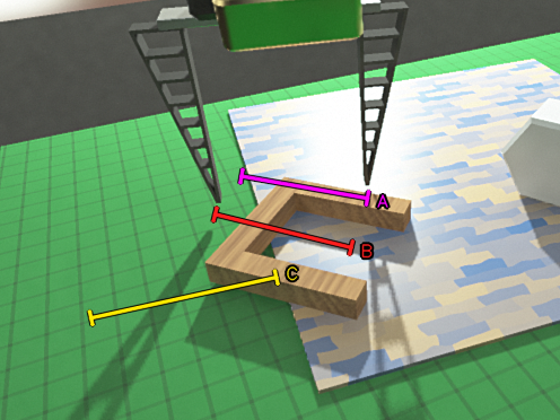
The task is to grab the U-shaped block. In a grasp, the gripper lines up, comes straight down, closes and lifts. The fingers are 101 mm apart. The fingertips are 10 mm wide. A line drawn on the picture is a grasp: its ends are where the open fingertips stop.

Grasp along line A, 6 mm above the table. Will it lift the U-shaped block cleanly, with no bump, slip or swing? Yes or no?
No
